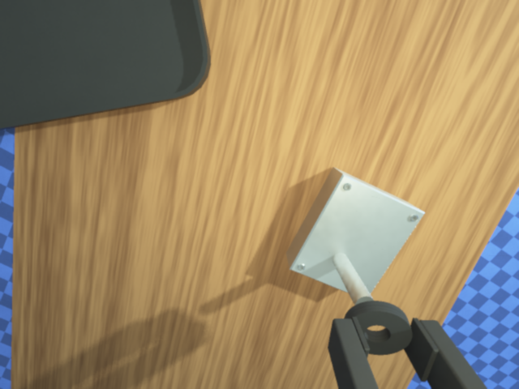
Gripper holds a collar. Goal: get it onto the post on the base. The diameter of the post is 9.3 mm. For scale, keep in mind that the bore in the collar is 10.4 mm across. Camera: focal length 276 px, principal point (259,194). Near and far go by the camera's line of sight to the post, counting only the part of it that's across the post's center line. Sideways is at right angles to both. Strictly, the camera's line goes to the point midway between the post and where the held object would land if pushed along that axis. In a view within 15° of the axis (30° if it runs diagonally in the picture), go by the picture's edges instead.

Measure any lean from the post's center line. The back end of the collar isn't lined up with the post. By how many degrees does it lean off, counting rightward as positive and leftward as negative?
-14°
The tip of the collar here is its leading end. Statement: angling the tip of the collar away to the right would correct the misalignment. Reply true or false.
false
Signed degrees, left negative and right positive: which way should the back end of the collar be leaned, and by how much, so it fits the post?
+14°
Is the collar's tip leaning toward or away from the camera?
It's leaning toward the camera.
